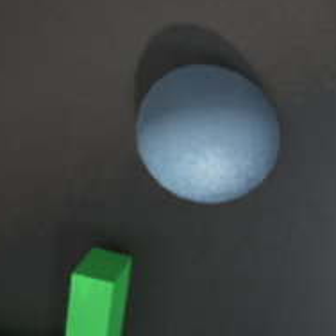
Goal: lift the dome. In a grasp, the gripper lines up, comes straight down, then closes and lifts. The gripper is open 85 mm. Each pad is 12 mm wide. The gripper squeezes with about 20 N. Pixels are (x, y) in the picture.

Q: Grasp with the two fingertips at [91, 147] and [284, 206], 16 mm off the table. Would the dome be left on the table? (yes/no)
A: yes
